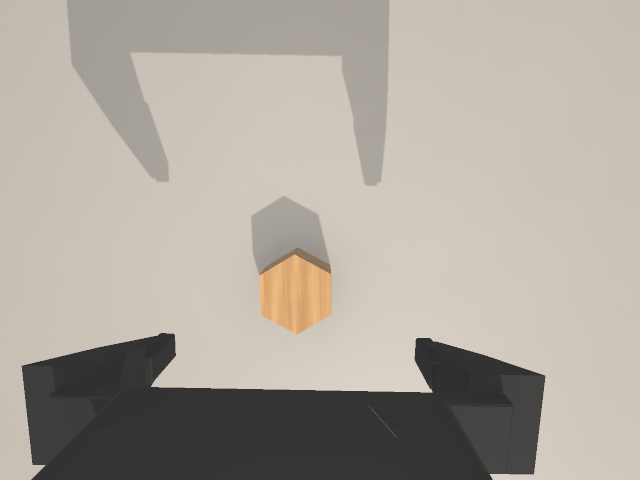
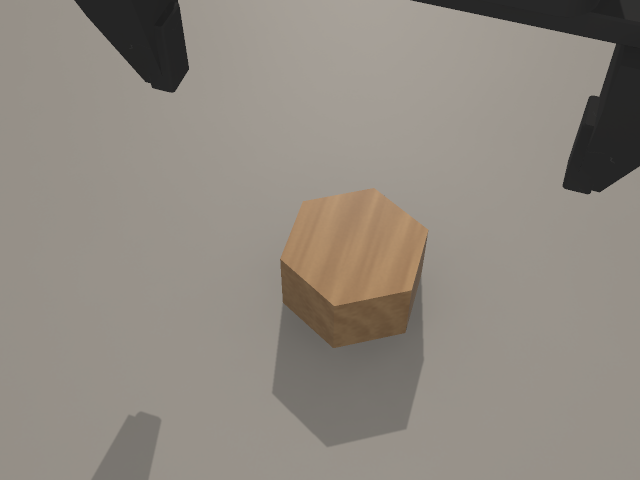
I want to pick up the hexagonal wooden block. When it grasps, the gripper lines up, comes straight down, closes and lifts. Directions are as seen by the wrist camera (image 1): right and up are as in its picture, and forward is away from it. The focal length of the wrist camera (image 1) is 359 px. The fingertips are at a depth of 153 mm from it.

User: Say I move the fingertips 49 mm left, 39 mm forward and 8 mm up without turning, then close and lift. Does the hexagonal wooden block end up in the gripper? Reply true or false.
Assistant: false
